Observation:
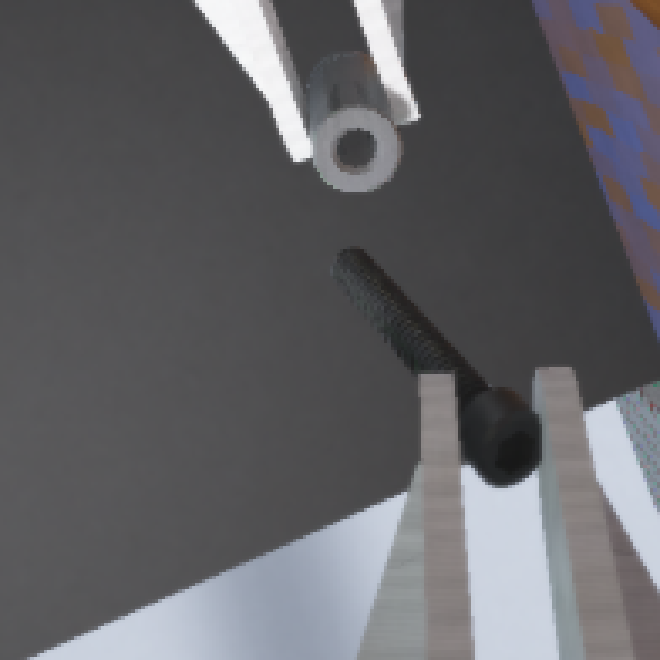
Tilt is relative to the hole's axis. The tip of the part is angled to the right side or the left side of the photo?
It is angled to the left side.
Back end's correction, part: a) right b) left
b
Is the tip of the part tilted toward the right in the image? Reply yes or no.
no
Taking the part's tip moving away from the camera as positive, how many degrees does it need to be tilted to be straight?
7°
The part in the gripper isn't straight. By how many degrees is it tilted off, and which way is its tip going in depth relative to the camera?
7°, tip toward the camera
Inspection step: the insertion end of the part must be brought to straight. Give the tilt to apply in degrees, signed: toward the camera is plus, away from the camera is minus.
-7°
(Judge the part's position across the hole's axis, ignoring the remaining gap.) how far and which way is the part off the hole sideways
2.9 mm left
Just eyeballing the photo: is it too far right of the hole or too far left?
It's too far left.
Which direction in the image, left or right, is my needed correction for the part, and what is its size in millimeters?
Right, 2.9 mm
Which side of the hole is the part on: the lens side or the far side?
the far side
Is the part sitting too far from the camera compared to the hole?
Yes
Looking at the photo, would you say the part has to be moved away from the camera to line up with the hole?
No
